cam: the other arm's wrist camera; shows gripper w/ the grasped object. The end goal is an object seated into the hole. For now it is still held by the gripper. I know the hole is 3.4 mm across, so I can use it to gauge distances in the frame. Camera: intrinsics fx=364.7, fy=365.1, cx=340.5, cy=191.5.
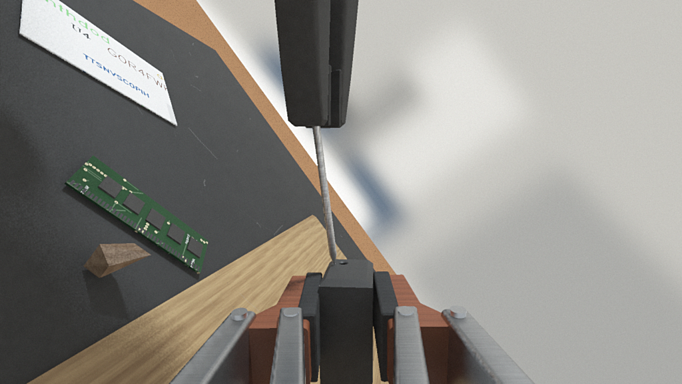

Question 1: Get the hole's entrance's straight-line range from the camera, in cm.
14.3 cm
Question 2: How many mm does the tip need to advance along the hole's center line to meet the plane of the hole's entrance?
0 mm
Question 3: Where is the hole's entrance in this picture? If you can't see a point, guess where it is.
(343, 263)
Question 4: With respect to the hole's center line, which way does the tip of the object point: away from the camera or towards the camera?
away
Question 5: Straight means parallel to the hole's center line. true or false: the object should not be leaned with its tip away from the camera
true
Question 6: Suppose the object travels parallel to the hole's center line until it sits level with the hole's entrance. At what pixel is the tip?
(334, 265)
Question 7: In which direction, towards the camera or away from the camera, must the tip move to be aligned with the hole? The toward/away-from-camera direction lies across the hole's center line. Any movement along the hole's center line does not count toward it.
away
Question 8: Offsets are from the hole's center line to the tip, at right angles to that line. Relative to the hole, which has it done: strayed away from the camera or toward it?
toward
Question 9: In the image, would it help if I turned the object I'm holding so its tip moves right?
No
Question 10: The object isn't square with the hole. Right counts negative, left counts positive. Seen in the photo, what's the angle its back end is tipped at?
6°
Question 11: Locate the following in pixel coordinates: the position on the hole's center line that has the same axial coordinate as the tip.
(343, 262)
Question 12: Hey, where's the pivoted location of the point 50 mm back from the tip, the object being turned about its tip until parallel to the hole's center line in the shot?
(333, 130)
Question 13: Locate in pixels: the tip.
(334, 264)
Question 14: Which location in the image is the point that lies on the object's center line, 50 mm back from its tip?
(316, 131)
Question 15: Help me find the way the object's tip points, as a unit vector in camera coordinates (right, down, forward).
[0.12, 0.97, 0.23]
